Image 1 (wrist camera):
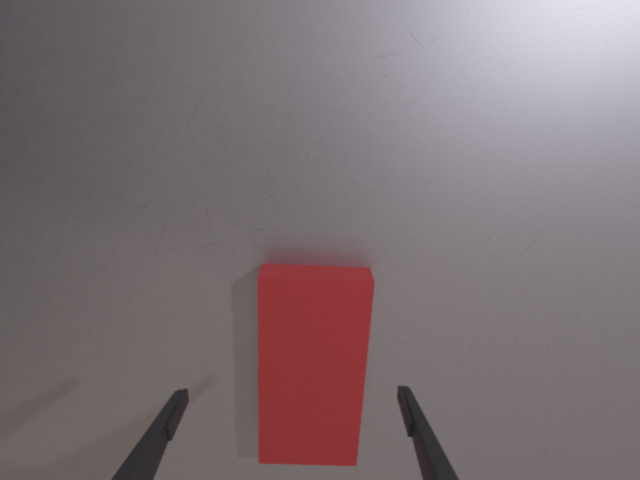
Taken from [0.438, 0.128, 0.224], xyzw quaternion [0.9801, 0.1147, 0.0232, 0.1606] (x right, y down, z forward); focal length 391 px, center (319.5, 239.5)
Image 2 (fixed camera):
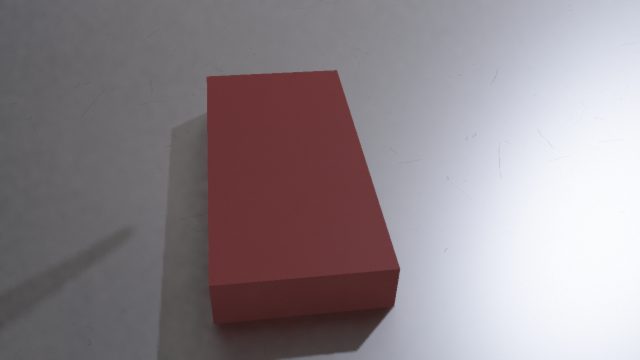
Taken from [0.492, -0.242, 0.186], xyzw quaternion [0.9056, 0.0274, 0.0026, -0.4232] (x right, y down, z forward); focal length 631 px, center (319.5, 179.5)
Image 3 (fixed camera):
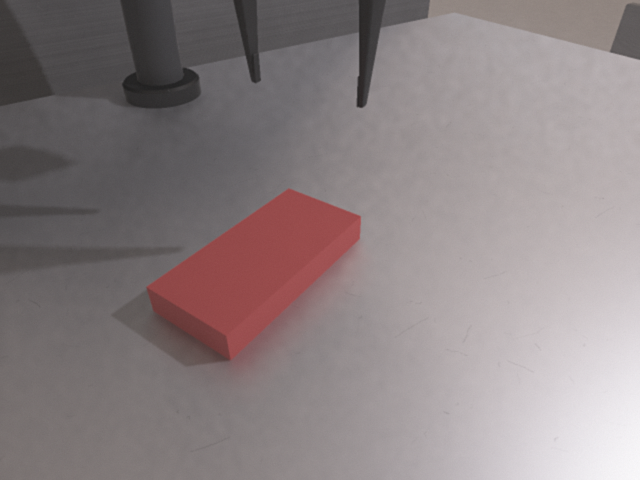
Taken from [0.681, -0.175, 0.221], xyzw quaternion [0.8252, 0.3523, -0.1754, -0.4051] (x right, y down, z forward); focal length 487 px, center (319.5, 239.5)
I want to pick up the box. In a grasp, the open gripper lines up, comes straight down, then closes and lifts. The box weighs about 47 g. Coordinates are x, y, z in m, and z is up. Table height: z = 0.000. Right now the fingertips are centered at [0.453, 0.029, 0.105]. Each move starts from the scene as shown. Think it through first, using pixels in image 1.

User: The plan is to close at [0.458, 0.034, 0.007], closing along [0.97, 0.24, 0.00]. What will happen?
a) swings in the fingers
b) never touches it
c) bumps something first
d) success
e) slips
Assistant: Open fingertips: [248, 277] and [376, 275]
Their height above the table: 0.007 m
Way in: clear.
The fingers overlap it by 0.013 m from their tips.
Width at the pads: 0.066 m
Once gripped, the pads press on it head-on.
Weight: about 47 g
Center of mass: [311, 370], 0.066 m horizontally from the middle of where it's gripped
The pads can hold that.
Answer: d

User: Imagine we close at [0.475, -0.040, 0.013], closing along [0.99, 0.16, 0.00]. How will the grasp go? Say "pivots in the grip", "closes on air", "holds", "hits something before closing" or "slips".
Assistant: Open fingertips: [253, 383] and [371, 390]
Their height above the table: 0.013 m
Way in: clear.
The fingers overlap it by 0.007 m from their tips.
Width at the pads: 0.066 m
Once gripped, the pads press on it head-on.
Weight: about 47 g
Center of mass: [311, 370], 0.011 m horizontally from the middle of where it's gripped
The pads can hold that.
Answer: holds

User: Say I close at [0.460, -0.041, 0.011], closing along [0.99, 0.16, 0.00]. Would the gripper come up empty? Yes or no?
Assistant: Open fingertips: [231, 378] and [348, 385]
Their height above the table: 0.011 m
Way in: a finger hits the box at [351, 391].
Answer: Yes

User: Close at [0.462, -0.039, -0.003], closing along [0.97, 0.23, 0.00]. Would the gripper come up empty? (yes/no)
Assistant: Open fingertips: [238, 365] and [351, 365]
Their height above the table: -0.003 m
Way in: a finger hits the box at [356, 385].
Answer: yes

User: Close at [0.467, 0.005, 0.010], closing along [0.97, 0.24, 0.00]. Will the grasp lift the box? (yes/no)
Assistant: Open fingertips: [253, 322] and [377, 320]
Their height above the table: 0.010 m
Way in: clear.
The fingers overlap it by 0.011 m from their tips.
Width at the pads: 0.066 m
Once gripped, the pads press on it head-on.
Weight: about 47 g
Center of mass: [311, 370], 0.035 m horizontally from the middle of where it's gripped
The pads can hold that.
Answer: yes

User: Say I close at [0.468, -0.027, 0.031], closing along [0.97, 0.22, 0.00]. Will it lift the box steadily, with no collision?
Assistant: Open fingertips: [241, 386] and [370, 387]
Their height above the table: 0.031 m
Way in: clear.
Between the pads: nothing. They close 0.010 m short of it.
Answer: No
